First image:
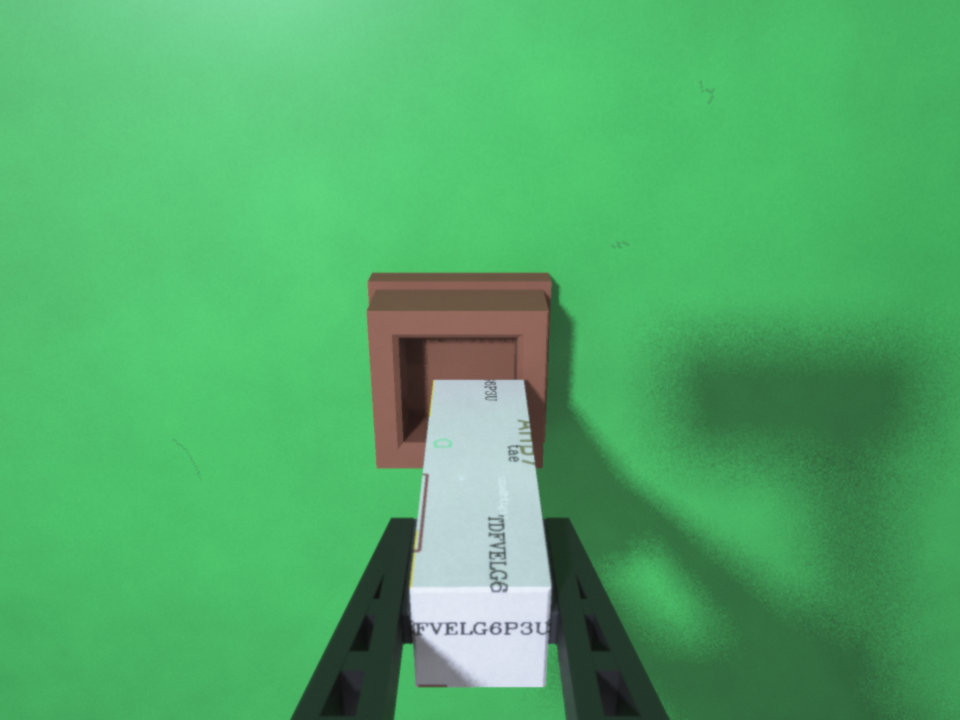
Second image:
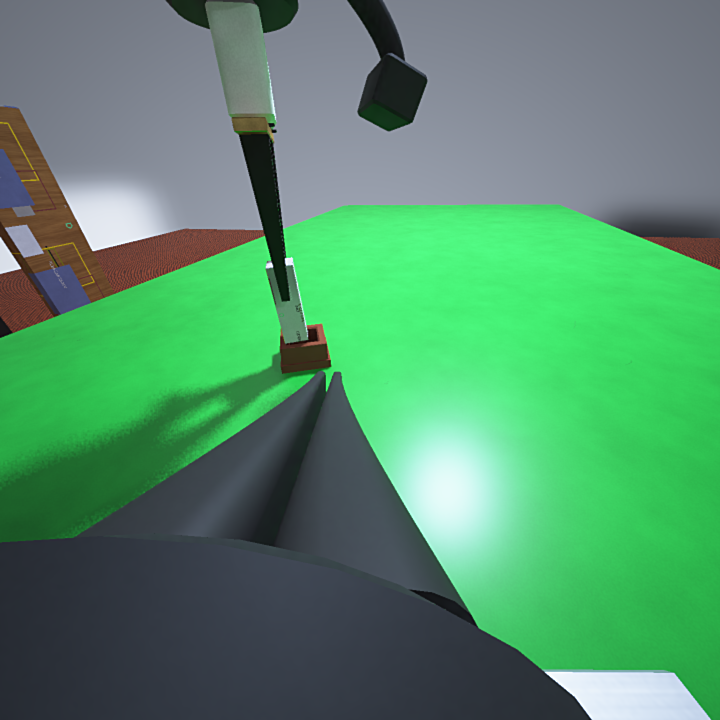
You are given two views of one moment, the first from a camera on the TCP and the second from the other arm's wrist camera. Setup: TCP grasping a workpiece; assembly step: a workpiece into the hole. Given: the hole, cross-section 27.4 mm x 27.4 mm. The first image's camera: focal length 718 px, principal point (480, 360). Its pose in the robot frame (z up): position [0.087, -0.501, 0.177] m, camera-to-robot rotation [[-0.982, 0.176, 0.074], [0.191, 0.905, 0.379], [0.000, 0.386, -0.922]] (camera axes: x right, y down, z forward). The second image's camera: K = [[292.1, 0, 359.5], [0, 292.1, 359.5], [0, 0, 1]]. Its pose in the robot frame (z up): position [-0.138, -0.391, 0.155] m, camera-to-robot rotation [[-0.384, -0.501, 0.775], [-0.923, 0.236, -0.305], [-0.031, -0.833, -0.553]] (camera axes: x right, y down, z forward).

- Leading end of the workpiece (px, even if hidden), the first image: (478, 417)
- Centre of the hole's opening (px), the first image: (458, 394)
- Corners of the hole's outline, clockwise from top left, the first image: (397, 339), (518, 339), (515, 445), (402, 445)
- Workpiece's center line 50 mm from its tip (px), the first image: (479, 563)
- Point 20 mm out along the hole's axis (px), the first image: (455, 435)
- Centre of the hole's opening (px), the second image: (302, 335)
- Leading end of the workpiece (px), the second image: (296, 336)
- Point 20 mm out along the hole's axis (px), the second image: (299, 315)
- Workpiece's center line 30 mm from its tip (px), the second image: (289, 306)
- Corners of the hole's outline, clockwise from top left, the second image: (287, 330), (316, 327), (318, 340), (287, 344)
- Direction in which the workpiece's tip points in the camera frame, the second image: [0.08, 0.82, 0.57]
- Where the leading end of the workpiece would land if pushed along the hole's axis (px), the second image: (296, 338)
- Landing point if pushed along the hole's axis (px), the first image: (478, 413)
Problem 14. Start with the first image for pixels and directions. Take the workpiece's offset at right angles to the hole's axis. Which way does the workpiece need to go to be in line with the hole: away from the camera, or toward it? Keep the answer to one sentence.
It needs to go toward the camera.
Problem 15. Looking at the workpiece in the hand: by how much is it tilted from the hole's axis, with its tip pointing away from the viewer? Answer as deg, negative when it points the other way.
-3
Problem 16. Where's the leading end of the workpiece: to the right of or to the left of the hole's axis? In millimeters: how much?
Right, 4.9 mm
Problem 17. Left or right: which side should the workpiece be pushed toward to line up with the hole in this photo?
left
